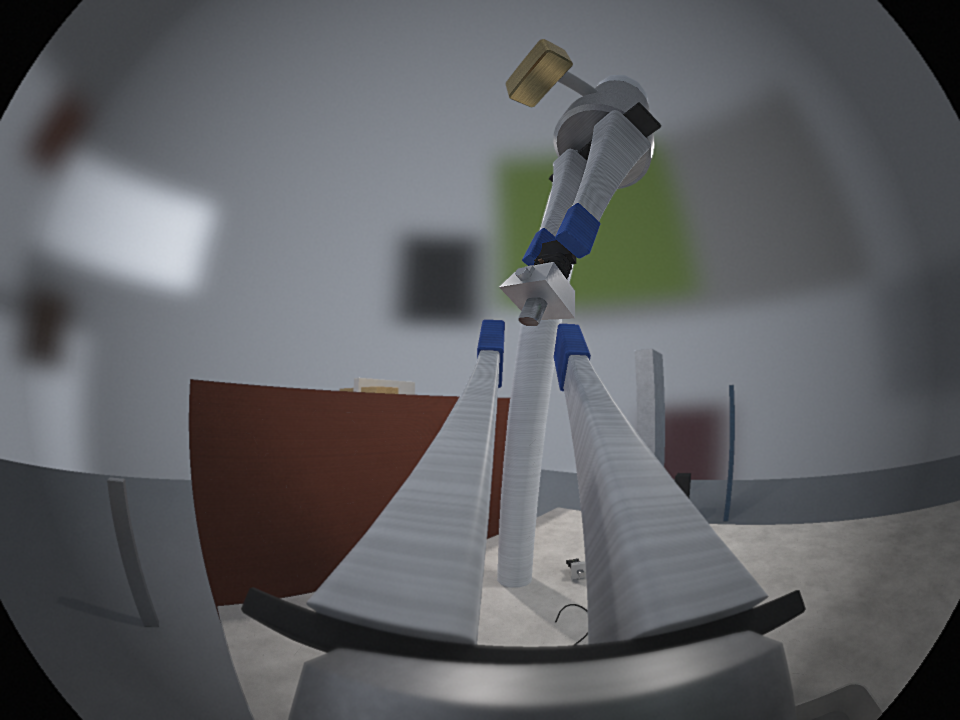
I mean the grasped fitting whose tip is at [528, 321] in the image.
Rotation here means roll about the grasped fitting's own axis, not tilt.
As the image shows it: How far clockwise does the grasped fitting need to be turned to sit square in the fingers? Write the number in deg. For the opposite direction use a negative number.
-18
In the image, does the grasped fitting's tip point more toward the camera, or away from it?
toward
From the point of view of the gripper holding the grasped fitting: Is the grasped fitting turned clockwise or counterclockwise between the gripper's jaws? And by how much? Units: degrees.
counterclockwise, 18°
